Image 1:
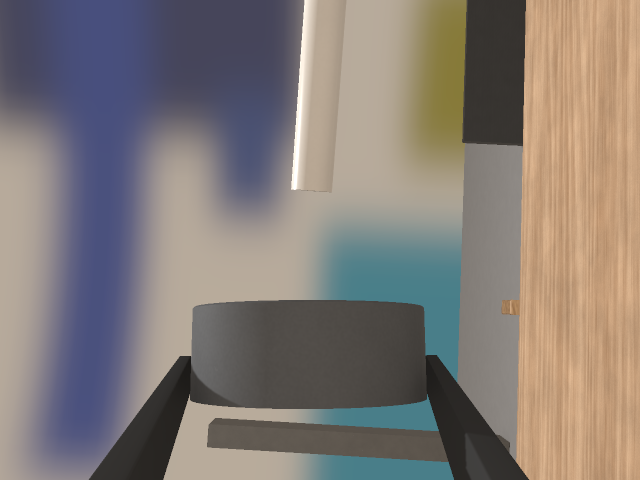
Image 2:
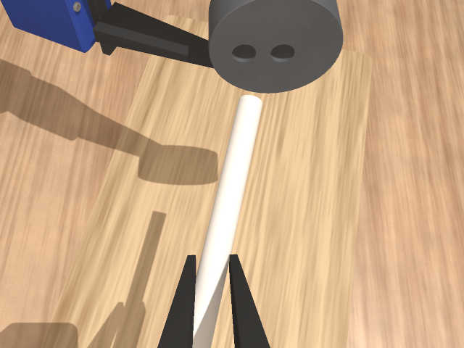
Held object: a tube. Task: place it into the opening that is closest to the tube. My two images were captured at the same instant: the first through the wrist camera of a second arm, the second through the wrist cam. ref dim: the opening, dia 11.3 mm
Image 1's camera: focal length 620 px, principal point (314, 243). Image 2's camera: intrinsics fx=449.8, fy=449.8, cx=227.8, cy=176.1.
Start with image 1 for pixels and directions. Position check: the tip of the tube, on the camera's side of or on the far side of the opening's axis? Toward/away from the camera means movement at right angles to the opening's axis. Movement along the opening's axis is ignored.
far side
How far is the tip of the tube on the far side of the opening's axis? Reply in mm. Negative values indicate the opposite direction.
1
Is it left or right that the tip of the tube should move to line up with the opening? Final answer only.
right
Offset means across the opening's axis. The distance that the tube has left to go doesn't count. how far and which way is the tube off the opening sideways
1 mm left
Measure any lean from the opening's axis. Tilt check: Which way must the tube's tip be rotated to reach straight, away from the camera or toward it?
The tip must be rotated 13° toward the camera.
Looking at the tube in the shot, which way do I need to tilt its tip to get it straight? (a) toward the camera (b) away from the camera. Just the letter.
a
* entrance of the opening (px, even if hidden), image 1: (315, 304)
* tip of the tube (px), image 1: (311, 190)
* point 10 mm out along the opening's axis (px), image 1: (315, 264)
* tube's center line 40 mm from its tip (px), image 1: (323, 33)
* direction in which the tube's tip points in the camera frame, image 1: [-0.07, 0.99, 0.07]
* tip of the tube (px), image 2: (250, 102)
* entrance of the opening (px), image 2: (244, 53)
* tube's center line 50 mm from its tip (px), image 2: (226, 208)
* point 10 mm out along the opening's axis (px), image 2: (245, 69)
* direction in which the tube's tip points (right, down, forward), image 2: [0.21, -0.89, 0.41]
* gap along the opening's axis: 29 mm
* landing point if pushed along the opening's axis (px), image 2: (247, 52)
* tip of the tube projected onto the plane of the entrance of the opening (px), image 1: (311, 304)
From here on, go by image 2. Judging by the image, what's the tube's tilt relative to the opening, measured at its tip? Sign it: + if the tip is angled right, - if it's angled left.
14°
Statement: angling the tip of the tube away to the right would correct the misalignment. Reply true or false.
false
